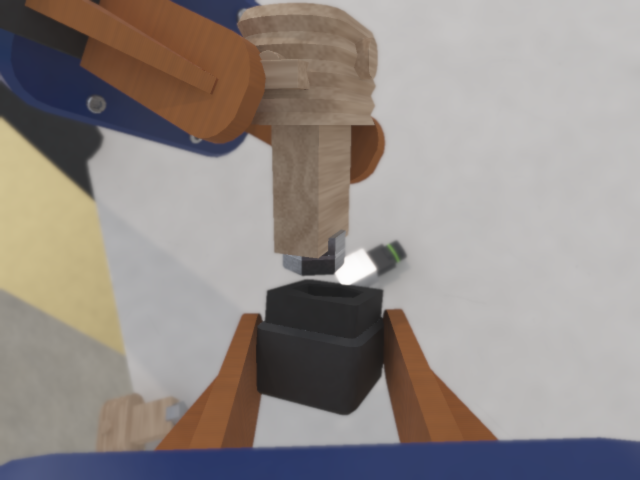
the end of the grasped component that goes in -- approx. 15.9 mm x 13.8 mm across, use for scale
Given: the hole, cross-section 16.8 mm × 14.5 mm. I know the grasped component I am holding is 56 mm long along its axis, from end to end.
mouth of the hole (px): (328, 290)
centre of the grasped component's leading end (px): (314, 266)
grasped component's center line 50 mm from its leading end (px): (314, 53)
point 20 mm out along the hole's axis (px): (335, 208)
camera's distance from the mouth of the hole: 10.8 cm
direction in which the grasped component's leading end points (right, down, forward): [-0.01, 0.97, 0.26]
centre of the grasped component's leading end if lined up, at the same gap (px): (330, 269)
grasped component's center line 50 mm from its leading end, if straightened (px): (329, 63)
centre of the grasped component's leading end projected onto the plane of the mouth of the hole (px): (312, 286)
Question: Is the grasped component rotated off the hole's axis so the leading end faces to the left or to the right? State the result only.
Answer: right
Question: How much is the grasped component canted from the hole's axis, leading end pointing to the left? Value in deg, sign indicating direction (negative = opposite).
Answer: -3.9
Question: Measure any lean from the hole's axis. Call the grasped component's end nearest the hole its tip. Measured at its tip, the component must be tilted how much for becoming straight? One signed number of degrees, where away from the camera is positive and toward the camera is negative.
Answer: -10.9°
